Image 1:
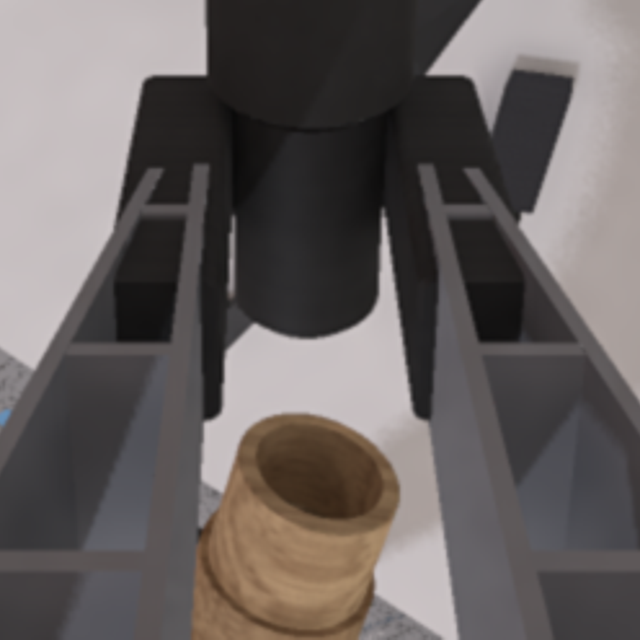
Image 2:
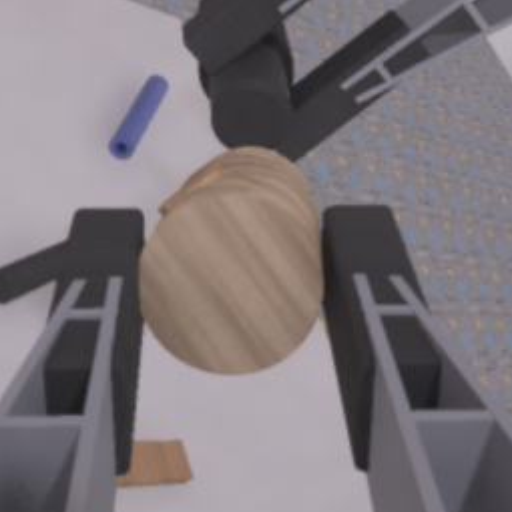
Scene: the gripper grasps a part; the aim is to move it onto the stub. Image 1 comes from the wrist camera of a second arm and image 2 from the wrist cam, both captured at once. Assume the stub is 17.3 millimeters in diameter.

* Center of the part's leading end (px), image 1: (319, 469)
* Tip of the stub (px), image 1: (306, 301)
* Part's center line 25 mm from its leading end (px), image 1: (271, 607)
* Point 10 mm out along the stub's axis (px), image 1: (305, 366)
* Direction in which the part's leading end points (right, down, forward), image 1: [0.26, -0.90, -0.36]
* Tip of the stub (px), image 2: (252, 120)
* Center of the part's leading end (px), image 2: (249, 208)
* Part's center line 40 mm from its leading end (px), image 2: (234, 267)
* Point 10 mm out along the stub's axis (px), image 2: (254, 139)
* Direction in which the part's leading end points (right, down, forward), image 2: [0.08, -0.15, 0.99]
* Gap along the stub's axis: 31.4 mm
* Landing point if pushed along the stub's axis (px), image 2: (243, 140)
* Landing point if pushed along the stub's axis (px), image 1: (324, 279)

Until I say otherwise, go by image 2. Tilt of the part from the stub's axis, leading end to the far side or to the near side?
Far side

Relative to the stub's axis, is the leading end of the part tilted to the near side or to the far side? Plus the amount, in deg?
Far side, 15°

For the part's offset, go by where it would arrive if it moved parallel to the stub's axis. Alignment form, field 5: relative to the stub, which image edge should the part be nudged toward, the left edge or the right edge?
Right edge

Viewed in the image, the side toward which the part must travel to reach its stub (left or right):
Right

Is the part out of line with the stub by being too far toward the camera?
No

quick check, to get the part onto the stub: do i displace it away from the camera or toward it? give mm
toward the camera, 4.3 mm

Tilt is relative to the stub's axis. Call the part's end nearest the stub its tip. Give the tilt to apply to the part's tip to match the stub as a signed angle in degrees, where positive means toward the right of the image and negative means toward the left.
-4°

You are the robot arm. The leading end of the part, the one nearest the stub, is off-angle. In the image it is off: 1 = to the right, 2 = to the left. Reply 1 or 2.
1

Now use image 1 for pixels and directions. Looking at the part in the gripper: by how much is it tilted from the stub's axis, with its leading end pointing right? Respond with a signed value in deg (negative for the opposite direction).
14

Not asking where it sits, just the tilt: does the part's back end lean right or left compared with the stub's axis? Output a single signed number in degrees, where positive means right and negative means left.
-14
